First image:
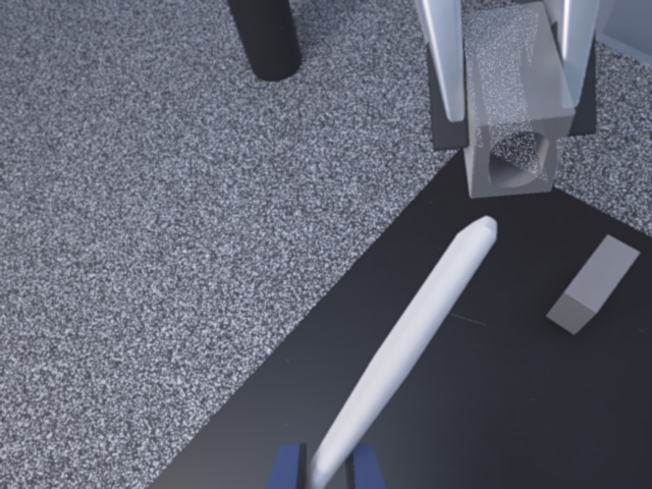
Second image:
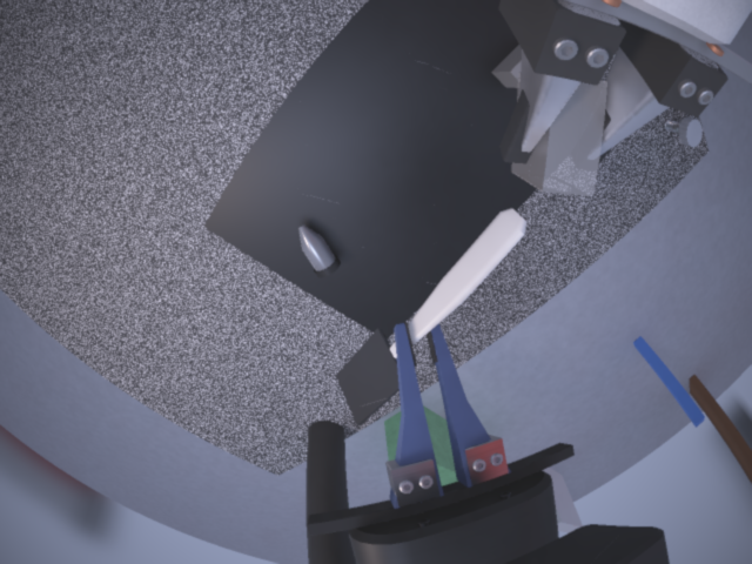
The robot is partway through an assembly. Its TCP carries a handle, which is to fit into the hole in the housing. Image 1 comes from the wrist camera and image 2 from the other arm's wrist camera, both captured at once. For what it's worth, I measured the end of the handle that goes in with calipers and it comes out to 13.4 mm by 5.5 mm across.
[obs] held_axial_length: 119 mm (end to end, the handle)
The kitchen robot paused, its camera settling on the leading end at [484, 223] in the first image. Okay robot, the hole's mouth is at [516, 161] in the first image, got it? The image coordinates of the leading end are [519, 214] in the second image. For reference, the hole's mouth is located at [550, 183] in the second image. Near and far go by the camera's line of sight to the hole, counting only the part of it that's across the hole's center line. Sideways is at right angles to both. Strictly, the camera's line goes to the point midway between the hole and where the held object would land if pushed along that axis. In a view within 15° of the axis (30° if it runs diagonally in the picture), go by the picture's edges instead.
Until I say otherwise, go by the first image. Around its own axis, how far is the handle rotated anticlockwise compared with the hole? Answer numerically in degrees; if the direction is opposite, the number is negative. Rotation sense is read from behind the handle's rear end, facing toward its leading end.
-29

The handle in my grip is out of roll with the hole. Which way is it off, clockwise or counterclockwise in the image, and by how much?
Clockwise, by 29°.

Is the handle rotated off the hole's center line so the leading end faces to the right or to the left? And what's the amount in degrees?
34 degrees right

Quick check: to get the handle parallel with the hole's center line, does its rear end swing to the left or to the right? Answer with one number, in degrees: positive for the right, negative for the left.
34

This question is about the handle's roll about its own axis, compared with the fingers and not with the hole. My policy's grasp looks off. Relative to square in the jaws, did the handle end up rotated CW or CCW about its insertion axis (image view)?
CW

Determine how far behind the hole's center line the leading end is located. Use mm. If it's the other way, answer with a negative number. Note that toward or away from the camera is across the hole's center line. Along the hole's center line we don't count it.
3

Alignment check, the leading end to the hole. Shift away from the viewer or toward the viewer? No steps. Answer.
toward

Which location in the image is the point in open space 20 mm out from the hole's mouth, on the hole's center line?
[530, 234]

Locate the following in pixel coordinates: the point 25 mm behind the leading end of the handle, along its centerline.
[427, 309]

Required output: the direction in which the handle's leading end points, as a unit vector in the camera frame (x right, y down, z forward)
[0.59, -0.76, 0.26]

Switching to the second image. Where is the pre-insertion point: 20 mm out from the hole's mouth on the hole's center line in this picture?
[541, 235]

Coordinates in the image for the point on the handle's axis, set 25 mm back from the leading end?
[476, 263]

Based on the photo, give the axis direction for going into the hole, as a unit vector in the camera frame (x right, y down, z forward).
[-0.01, -0.87, -0.49]

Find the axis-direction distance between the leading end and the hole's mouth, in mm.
14

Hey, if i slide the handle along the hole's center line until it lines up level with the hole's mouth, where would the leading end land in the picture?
[524, 178]

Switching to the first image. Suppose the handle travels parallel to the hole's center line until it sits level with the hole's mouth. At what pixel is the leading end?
[477, 176]
